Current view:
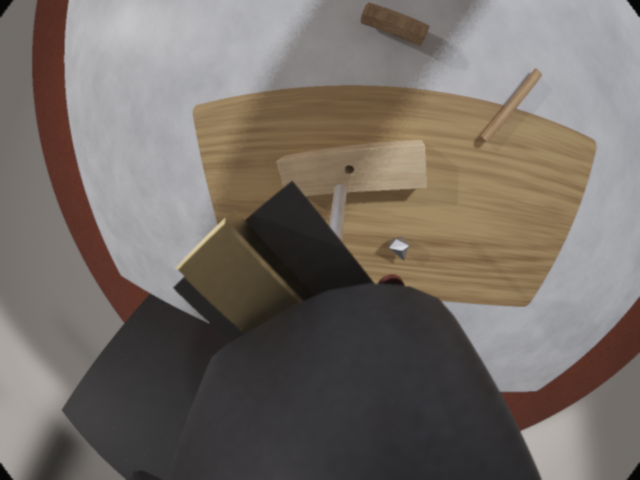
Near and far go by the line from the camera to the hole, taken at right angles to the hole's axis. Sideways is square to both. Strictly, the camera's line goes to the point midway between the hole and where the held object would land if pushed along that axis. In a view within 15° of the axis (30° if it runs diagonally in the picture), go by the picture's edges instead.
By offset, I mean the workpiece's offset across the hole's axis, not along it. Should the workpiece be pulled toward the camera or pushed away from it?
pushed
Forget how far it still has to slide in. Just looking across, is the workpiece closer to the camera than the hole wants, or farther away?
closer
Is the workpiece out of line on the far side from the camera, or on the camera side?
On the camera side, 3 mm.
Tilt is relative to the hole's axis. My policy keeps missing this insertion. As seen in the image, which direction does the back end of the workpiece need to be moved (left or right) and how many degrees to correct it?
Left, 11 degrees
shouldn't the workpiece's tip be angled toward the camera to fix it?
no
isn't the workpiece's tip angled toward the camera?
yes
